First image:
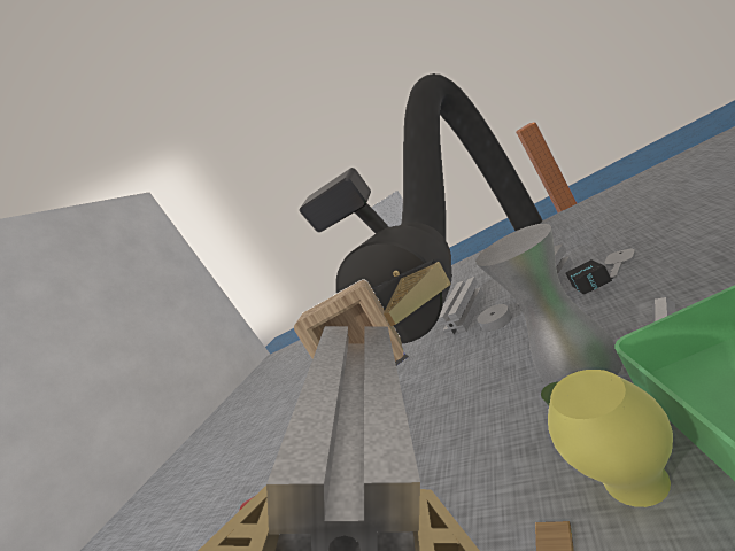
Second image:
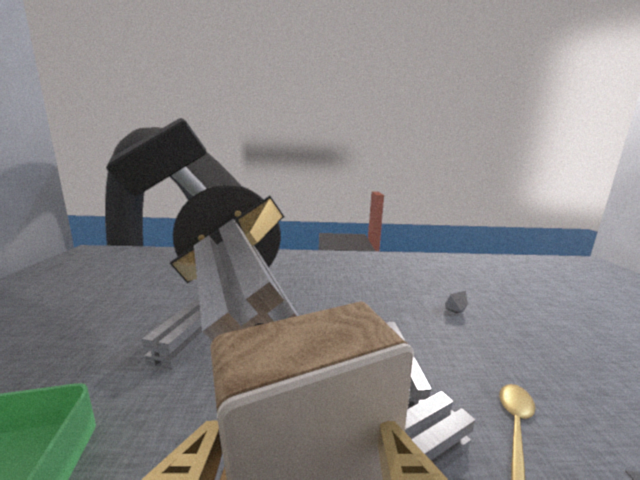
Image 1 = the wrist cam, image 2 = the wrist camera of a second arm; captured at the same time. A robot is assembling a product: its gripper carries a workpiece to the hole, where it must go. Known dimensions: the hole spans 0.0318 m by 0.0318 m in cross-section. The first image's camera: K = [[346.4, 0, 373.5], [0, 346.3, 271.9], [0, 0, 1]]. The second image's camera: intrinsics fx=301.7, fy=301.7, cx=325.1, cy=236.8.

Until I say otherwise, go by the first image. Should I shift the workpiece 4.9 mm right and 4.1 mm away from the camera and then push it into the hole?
Not yet. That move goes the wrong way. Twist the workpiece 29.8° counterclockwise, as seen from its back end. Shift the workpiece 4.9 mm left and 4.1 mm away from the camera. Then slide it straight in.
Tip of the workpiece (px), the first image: (356, 356)
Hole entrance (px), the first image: (349, 340)
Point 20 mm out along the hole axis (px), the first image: (346, 354)
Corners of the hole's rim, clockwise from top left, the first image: (311, 330), (359, 304), (386, 350), (339, 376)
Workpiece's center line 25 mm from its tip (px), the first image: (354, 380)
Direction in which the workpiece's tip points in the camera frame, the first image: [-0.03, -0.15, 0.99]
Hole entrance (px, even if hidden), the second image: (299, 381)
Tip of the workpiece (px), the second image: (259, 330)
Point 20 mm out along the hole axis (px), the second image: (282, 343)
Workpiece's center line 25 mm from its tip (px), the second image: (247, 300)
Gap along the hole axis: 31.1 mm
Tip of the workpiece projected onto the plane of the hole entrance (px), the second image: (279, 387)
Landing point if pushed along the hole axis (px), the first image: (358, 334)
